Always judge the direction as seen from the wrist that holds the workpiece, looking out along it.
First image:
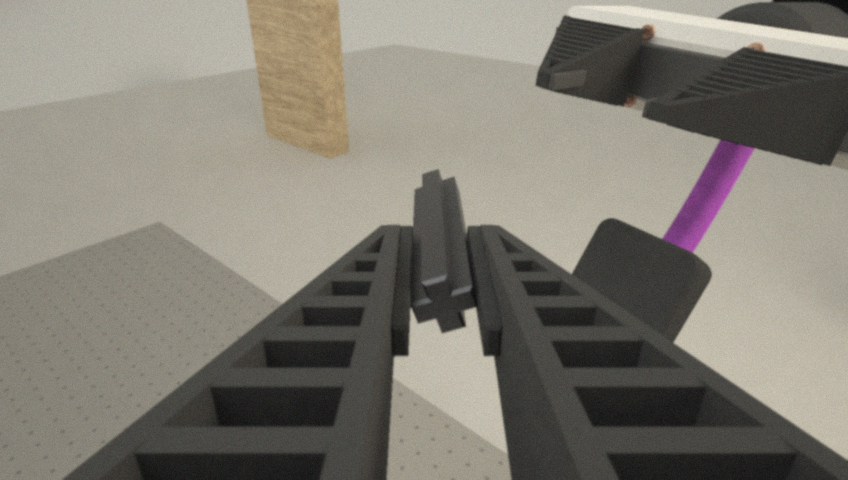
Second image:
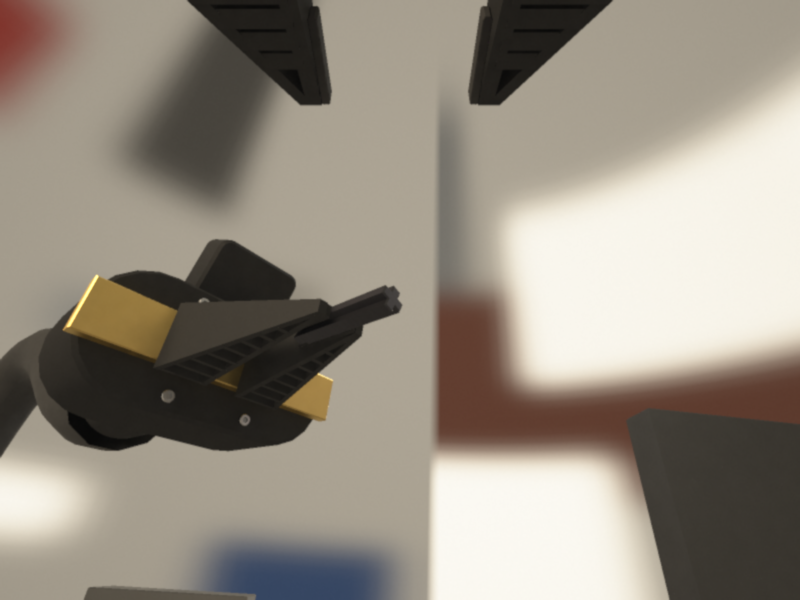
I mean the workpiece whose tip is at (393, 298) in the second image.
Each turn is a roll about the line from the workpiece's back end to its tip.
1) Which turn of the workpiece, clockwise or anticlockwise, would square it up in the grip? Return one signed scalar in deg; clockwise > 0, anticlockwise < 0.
19
